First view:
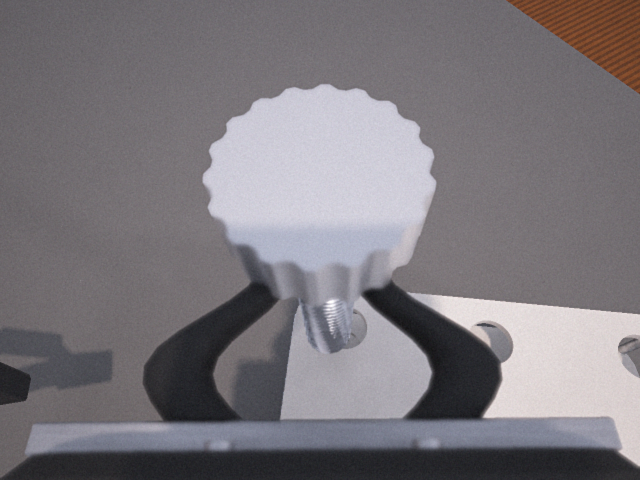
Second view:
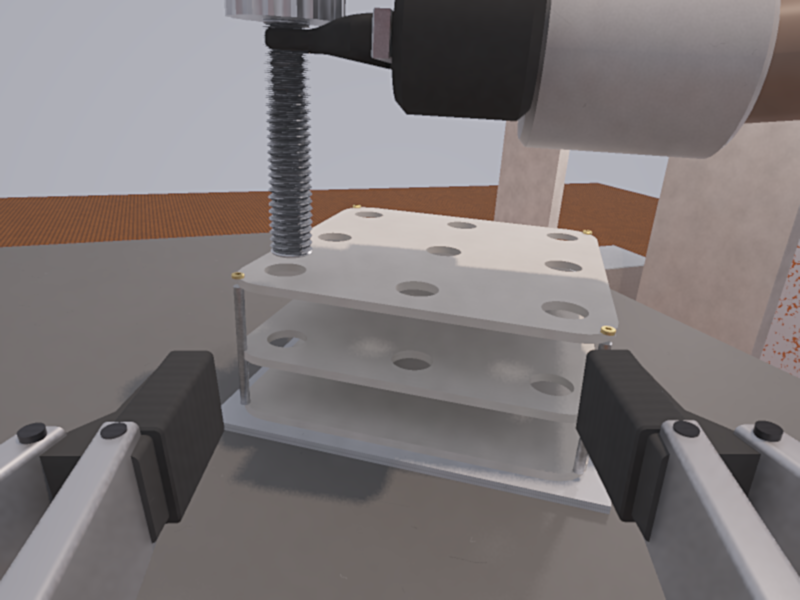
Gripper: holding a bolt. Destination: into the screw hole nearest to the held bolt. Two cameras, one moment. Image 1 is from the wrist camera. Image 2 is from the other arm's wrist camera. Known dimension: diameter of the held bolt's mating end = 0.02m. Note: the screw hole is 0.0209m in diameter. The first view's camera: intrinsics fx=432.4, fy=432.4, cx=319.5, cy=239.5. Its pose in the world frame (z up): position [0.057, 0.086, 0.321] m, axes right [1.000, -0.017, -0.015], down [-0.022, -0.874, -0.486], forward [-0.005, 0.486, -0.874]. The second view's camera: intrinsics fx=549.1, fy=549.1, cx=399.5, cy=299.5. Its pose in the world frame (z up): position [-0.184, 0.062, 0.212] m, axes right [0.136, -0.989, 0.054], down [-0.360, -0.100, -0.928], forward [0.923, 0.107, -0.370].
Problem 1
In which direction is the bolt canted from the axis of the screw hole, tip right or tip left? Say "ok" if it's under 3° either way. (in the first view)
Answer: ok

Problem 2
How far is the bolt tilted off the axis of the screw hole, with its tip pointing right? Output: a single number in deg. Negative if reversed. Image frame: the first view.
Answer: 1

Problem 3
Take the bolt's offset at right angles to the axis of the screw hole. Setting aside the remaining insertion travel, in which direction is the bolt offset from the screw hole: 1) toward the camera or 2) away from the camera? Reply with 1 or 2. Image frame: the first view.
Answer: 1
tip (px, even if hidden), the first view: (328, 332)
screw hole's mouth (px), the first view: (345, 327)
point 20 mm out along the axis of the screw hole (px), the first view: (346, 312)
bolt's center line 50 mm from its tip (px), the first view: (326, 289)
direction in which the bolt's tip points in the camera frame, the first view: [0.04, 0.48, 0.88]
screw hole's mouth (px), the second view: (285, 269)
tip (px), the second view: (291, 252)
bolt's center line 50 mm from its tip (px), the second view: (289, 144)
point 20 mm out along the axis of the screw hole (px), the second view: (284, 230)
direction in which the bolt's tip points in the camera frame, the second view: [-0.05, 0.92, 0.39]
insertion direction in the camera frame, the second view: [-0.05, 0.93, 0.37]
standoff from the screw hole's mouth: 12.1 mm
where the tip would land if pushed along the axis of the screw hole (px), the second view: (292, 276)
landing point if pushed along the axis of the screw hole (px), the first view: (328, 340)

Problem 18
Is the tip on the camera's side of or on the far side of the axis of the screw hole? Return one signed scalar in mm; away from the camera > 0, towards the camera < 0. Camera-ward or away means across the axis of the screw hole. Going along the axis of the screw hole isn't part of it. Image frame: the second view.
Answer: -9.6

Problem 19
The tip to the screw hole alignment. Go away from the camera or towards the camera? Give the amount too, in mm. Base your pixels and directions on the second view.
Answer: away, 9.6 mm

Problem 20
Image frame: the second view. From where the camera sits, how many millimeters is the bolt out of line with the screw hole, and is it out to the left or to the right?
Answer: 3.2 mm, to the right
